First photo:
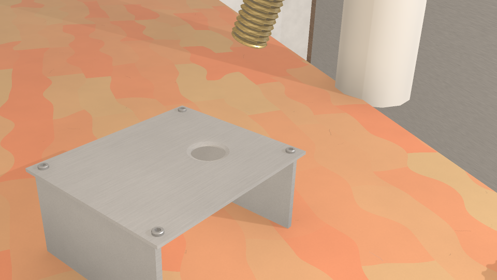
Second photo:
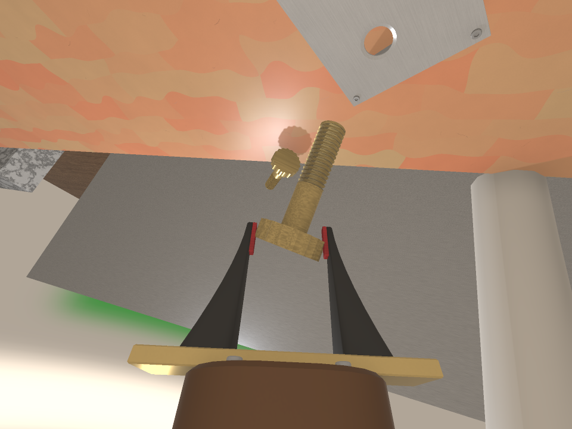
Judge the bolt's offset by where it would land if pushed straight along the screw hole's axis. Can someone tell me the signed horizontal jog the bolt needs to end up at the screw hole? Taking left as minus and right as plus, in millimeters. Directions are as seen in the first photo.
-17.1 mm

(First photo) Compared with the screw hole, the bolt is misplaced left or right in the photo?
Right

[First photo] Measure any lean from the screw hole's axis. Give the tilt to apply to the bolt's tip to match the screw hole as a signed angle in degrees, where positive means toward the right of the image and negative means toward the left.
+18°

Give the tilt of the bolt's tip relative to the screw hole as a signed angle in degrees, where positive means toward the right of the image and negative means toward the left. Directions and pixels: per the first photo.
-18°

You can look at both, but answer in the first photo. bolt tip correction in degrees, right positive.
18

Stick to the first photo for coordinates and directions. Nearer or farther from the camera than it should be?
nearer

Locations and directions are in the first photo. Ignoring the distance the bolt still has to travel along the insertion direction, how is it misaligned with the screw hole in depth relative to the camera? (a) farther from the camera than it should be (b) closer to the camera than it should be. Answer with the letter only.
b

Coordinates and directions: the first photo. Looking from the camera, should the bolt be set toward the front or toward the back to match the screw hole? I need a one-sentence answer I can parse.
It should be set toward the back.

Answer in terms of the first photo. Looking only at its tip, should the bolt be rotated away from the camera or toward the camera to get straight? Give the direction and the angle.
Toward the camera, 6°

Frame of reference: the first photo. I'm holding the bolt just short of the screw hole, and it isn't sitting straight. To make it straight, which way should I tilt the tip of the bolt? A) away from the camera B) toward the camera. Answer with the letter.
B

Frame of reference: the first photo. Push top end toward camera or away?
away
